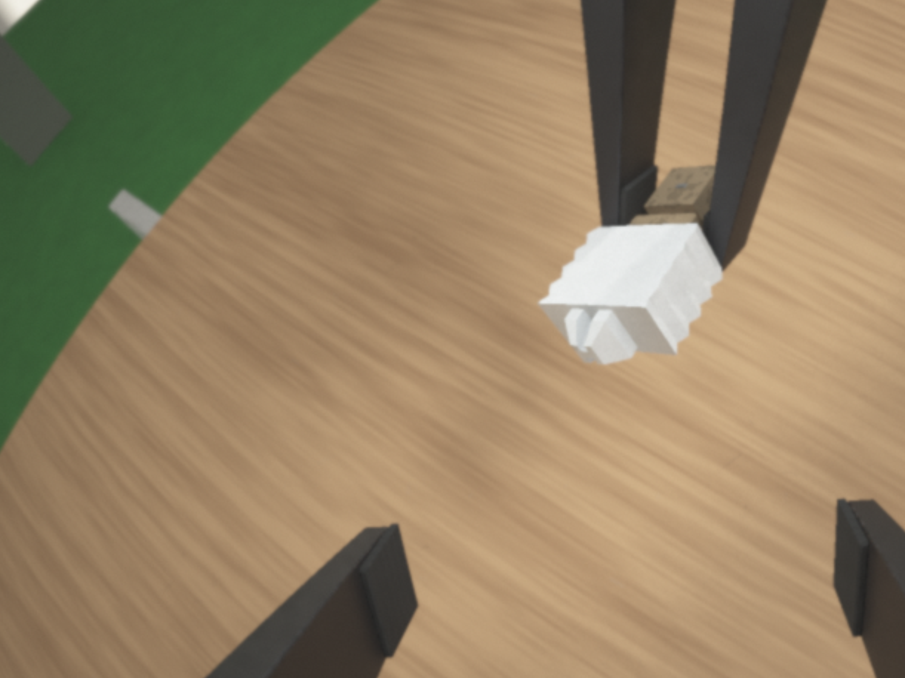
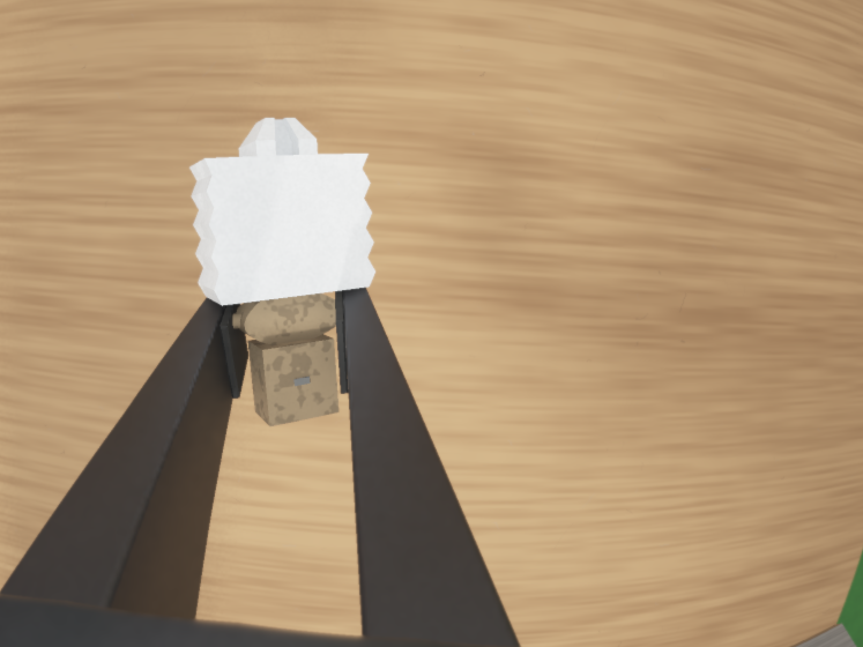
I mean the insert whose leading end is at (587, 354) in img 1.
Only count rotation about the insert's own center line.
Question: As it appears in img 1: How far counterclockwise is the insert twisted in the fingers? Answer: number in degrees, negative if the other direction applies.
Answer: +25

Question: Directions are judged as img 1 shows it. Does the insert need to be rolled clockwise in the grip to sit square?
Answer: Yes

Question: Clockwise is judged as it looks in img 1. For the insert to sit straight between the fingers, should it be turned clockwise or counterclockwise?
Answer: Clockwise
